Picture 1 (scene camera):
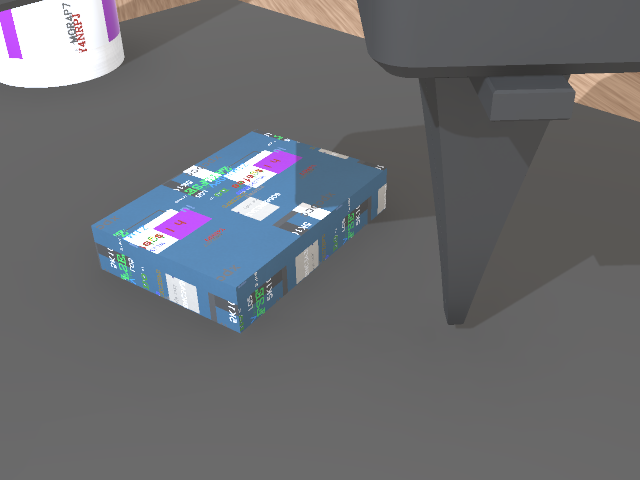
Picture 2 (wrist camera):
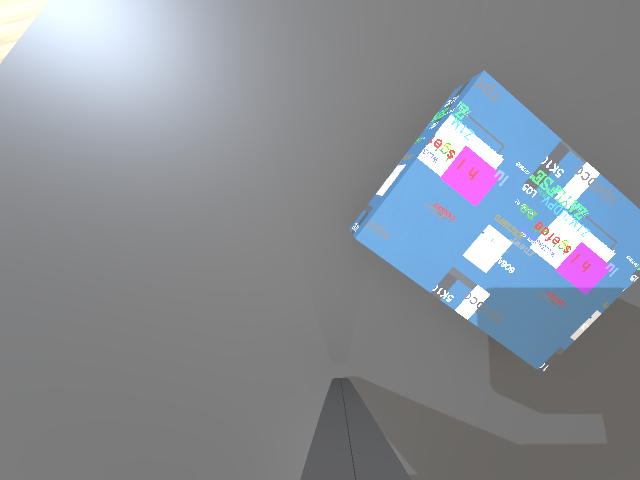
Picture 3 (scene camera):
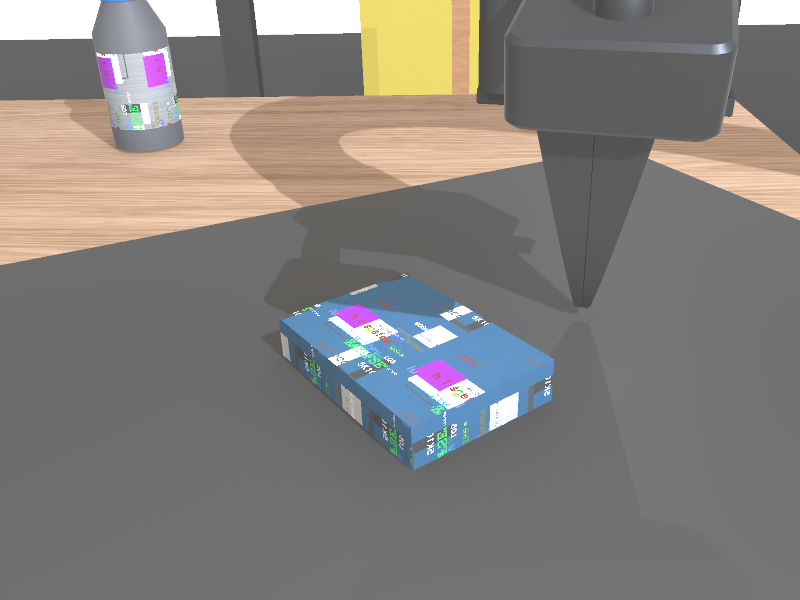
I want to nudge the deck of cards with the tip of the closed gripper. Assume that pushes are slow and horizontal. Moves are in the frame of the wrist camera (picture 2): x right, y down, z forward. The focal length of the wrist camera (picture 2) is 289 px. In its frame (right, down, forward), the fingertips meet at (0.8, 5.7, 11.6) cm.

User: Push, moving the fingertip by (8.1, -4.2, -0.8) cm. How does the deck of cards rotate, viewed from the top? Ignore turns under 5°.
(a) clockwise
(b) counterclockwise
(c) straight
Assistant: b

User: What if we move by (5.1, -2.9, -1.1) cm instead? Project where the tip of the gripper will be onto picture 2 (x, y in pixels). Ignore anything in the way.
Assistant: (483, 315)
